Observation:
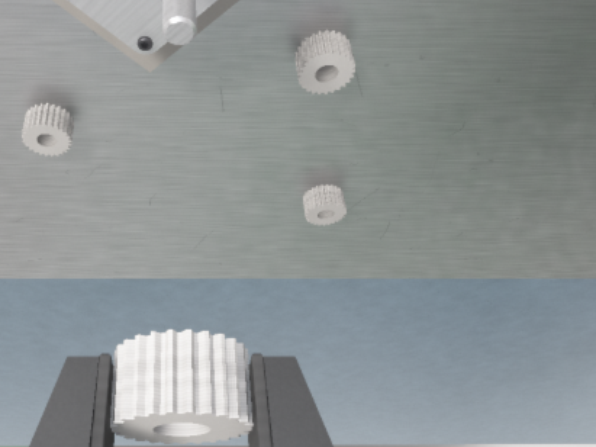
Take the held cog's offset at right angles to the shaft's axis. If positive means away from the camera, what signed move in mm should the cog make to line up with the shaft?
-6 mm
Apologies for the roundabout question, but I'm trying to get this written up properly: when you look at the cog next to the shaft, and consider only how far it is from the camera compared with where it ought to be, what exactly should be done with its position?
Move it closer to the camera
